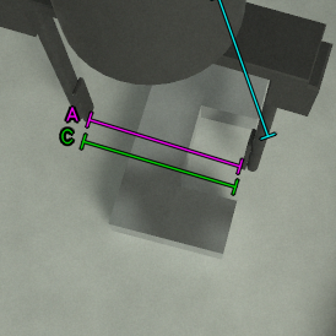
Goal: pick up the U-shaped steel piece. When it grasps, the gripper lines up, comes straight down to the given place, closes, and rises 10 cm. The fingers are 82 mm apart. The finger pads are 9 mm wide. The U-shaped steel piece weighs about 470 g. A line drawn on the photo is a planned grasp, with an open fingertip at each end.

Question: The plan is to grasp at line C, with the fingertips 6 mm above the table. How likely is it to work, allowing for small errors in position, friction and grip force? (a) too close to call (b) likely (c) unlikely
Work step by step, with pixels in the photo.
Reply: Open fingertips: [83, 141] and [235, 186]
Way in: clear.
The fingers overlap it by 8 mm from their tips.
Width at the pads: 27 mm
Once gripped, the pads press on it head-on.
Weight: about 470 g
Center of mass: [184, 148], 16 mm horizontally from the middle of where it's gripped
The pads can hold that.
Answer: b
